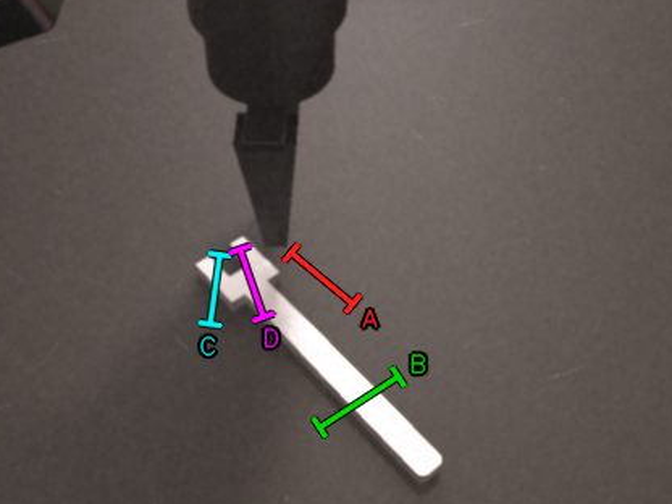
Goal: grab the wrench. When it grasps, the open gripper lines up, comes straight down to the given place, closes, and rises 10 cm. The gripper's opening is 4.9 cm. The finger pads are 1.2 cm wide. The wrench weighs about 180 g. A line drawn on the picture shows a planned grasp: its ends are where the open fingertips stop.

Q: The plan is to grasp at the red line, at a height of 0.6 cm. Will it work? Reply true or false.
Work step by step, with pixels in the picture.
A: Open fingertips: (291, 252) and (352, 304)
Way in: clear.
Between the pads: nothing. They close 0.9 cm to the side of it.
Answer: false
